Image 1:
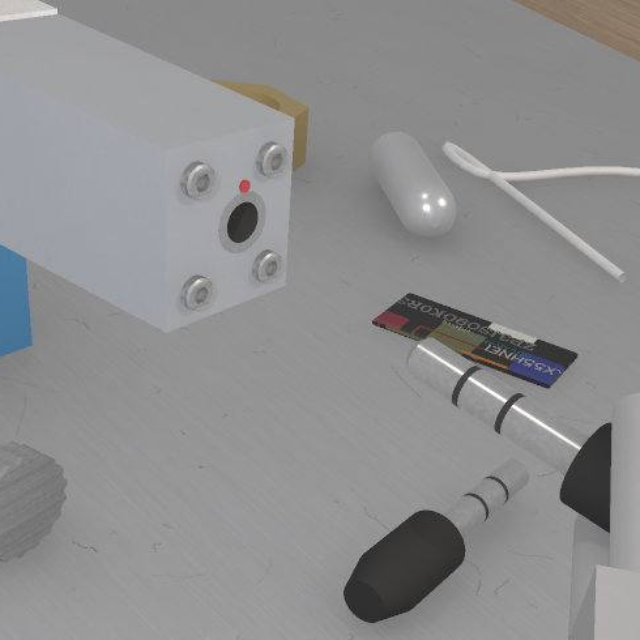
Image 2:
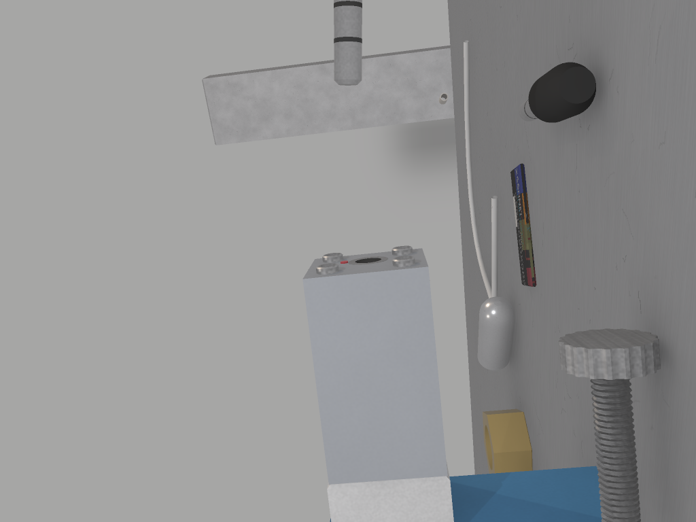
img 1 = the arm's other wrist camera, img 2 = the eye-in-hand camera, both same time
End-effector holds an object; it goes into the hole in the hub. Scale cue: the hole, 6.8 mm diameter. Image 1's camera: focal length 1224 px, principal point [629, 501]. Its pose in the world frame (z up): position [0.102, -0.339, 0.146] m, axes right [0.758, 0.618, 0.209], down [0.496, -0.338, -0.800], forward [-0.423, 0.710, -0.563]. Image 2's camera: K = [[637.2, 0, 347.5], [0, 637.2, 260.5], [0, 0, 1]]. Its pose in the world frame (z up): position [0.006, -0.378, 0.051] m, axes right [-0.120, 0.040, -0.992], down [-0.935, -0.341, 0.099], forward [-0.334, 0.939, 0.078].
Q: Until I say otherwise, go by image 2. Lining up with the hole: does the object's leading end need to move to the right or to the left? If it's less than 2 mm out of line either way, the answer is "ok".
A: ok
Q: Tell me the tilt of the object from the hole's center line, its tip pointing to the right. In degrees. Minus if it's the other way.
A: -6
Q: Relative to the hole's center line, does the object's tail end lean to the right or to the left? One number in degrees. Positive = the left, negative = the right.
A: -6
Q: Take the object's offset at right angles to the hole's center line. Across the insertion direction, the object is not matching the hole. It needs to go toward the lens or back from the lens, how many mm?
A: Back from the lens, 10.9 mm.
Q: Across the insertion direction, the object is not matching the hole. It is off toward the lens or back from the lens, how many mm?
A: Toward the lens, 10.9 mm.
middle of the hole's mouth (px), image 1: [242, 222]
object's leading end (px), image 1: [416, 353]
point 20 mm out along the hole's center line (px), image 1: [340, 269]
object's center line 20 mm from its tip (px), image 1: [528, 425]
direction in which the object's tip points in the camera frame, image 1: [-0.82, -0.52, 0.24]
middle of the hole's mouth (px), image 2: [368, 260]
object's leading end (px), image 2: [347, 84]
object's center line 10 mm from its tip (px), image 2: [347, 38]
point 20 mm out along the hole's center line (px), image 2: [359, 183]
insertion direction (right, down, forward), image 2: [0.11, 0.98, 0.17]
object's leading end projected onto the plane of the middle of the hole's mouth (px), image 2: [367, 268]
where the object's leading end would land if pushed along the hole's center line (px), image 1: [190, 241]
